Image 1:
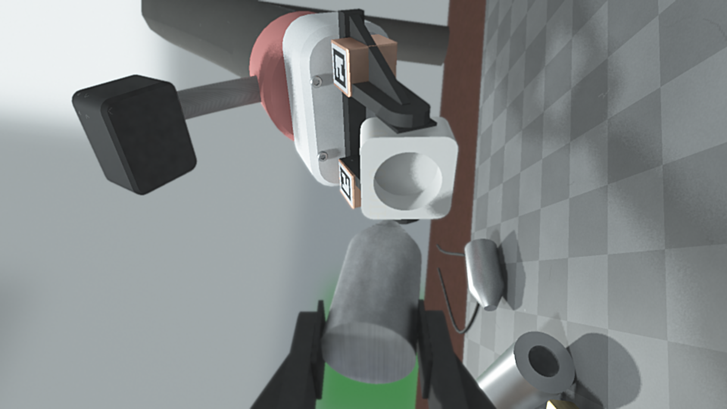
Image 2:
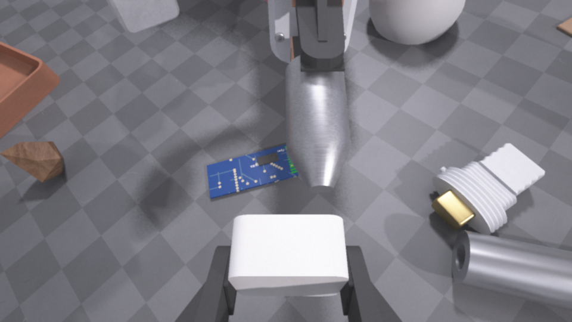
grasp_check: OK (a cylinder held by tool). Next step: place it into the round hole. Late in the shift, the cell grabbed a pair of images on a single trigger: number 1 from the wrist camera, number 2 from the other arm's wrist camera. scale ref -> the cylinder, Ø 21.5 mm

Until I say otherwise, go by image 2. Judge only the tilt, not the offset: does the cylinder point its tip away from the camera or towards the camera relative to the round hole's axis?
Away
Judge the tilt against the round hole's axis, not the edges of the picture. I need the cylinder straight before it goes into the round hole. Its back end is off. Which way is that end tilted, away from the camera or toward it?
Toward the camera.
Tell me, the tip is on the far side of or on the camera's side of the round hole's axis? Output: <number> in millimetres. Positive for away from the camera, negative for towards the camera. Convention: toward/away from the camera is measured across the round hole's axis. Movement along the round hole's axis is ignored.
-5.8
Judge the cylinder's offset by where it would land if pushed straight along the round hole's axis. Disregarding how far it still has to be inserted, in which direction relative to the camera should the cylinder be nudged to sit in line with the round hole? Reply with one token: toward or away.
away
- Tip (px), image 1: (388, 229)
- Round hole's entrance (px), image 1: (407, 182)
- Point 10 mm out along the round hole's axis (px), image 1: (410, 199)
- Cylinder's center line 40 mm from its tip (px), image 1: (370, 333)
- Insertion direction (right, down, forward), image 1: [0.01, -0.57, 0.82]
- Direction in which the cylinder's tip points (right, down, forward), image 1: [0.16, -0.56, 0.82]
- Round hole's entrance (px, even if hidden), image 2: (290, 233)
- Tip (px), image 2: (320, 189)
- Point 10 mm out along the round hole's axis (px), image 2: (290, 203)
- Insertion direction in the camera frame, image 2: [0.00, 0.85, -0.53]
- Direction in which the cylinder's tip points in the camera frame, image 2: [0.01, 0.92, -0.39]
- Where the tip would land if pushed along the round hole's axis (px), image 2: (323, 225)
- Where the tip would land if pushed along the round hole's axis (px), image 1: (387, 207)
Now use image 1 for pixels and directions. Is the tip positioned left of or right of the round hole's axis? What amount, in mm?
Left, 7.6 mm
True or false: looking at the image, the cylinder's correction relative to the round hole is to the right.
True
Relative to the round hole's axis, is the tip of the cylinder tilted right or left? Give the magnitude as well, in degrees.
Right, 9 degrees
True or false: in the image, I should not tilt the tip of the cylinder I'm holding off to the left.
False
